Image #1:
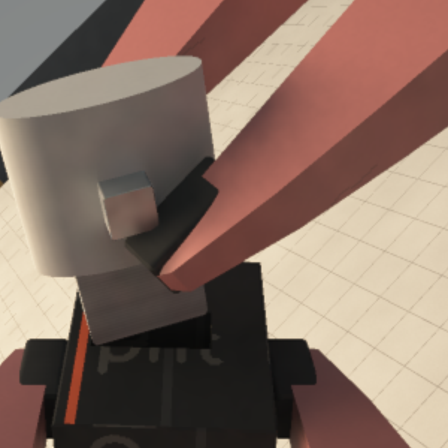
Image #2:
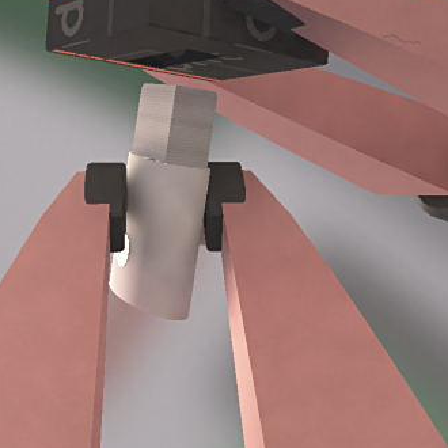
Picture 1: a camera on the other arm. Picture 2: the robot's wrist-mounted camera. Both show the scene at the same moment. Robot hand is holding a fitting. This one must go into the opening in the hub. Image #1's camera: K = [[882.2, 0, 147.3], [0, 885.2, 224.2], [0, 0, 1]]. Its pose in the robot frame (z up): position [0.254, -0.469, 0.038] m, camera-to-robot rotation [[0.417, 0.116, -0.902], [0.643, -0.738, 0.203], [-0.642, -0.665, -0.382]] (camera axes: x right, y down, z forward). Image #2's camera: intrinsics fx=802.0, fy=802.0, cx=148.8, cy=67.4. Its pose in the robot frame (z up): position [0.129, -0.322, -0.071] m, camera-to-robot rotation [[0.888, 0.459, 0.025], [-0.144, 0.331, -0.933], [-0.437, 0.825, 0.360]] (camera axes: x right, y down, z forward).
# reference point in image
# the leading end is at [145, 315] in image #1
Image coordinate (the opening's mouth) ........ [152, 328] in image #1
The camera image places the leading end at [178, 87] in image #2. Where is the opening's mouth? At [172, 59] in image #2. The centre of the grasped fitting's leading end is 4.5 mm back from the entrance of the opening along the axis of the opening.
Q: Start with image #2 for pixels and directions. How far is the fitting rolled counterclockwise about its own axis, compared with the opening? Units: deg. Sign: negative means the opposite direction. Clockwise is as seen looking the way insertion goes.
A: 16

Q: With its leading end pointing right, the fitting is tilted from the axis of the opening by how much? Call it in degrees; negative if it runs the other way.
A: 6

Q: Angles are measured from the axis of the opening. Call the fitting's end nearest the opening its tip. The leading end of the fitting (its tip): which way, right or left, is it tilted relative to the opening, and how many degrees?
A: Right, 6°

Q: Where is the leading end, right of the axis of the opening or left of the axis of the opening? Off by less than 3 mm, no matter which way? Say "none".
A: none

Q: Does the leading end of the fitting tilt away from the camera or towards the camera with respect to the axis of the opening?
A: towards

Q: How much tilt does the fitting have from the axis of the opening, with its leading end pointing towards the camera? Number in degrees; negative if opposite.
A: 7

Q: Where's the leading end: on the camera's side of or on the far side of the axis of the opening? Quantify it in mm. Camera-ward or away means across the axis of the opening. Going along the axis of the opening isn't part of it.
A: 2.1 mm to the far side

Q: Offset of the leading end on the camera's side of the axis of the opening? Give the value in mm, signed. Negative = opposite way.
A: -2.1

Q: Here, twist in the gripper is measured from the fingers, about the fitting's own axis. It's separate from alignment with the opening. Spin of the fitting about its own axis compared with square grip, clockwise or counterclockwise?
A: clockwise
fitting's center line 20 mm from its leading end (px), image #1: [121, 199]
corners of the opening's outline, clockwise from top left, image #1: [95, 309], [211, 312], [212, 349], [90, 346]
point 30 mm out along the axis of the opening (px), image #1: [151, 155]
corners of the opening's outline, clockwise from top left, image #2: [122, 61], [186, 48], [225, 56], [160, 68]
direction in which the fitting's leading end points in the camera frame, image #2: [0.15, -0.99, 0.05]
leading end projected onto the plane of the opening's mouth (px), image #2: [179, 61]
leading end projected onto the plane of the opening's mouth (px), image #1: [145, 338]
